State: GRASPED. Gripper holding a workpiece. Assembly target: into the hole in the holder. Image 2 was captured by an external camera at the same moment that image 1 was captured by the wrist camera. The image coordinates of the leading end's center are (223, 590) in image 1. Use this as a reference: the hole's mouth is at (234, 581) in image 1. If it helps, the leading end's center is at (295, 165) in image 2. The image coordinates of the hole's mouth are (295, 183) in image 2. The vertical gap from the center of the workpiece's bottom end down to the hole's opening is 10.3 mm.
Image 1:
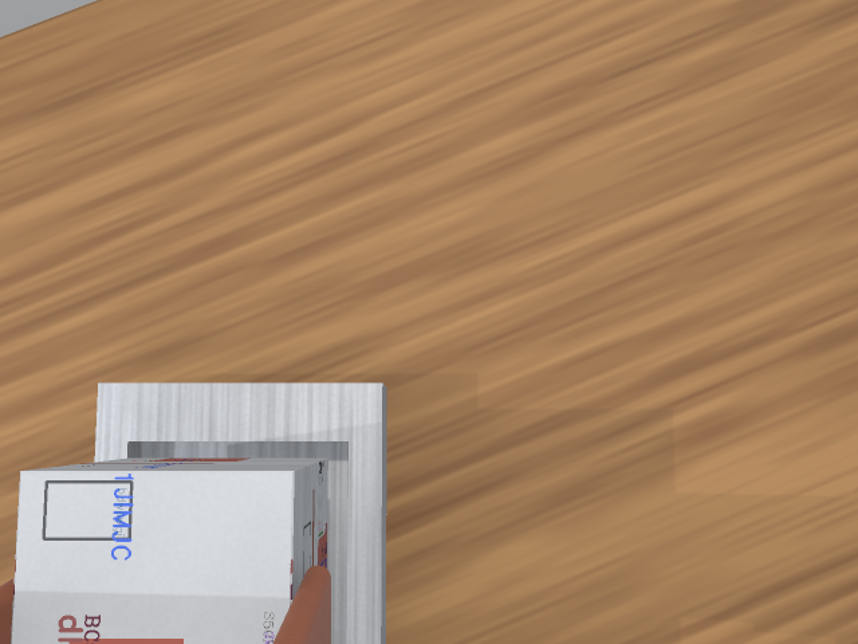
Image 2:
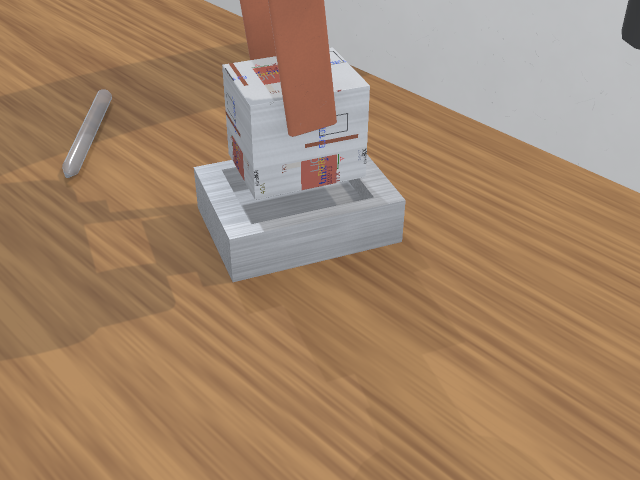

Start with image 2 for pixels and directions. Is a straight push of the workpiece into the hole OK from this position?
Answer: Yes. It's lined up and straight, so slide it straight in.
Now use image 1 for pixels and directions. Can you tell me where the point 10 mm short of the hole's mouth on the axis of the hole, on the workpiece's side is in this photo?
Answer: (224, 590)
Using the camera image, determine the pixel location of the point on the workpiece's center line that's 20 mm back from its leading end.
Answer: (198, 611)
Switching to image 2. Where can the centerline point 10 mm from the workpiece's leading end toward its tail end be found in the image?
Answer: (295, 148)
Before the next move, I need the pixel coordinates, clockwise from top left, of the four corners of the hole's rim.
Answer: (221, 169), (334, 147), (374, 197), (251, 224)
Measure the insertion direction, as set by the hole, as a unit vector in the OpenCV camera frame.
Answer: [-0.01, 0.80, 0.60]
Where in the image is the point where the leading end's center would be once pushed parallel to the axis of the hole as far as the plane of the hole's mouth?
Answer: (296, 183)
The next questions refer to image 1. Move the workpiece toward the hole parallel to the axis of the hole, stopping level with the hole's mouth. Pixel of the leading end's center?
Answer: (234, 581)
